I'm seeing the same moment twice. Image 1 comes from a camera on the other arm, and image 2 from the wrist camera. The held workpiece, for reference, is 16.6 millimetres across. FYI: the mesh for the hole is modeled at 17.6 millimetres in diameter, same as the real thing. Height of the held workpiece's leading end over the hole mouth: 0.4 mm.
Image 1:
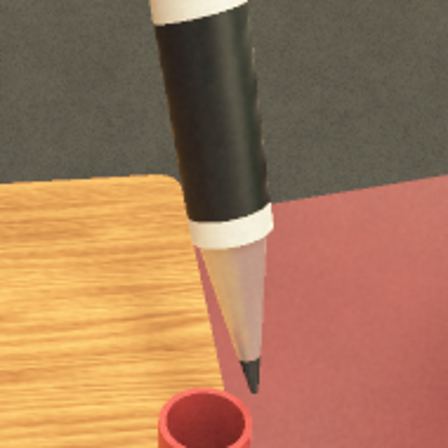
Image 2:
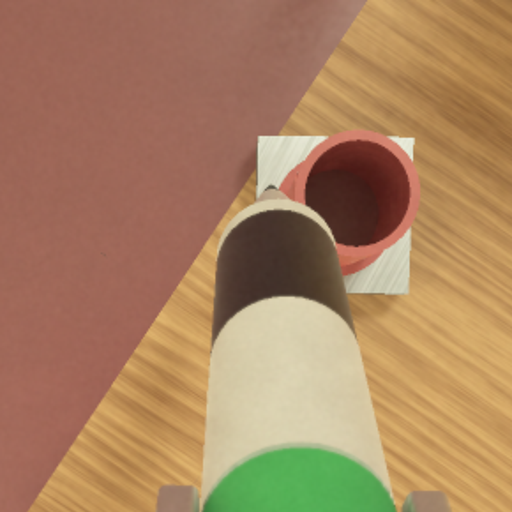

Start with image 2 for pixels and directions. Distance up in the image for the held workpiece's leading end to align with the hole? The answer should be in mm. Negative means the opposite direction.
-0.6
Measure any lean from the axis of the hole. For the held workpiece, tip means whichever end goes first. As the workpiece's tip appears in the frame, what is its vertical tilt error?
Tip tilted up
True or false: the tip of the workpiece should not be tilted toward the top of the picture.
True
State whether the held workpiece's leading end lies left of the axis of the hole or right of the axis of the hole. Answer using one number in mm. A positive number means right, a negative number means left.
-14.3
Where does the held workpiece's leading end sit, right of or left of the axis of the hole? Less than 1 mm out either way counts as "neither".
Left
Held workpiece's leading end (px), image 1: (254, 392)
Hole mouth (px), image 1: (205, 421)
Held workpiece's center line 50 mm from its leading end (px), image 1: (223, 174)
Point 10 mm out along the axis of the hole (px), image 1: (208, 390)
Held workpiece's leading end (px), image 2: (271, 189)
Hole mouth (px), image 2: (357, 193)
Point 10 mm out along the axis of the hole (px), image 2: (364, 187)
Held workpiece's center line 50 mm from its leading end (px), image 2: (278, 285)
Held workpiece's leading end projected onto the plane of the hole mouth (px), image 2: (271, 189)
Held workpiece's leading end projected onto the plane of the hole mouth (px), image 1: (254, 393)
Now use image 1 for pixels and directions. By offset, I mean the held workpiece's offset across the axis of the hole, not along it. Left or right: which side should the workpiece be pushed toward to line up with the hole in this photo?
left
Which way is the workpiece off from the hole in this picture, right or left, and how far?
Right, 10.0 mm
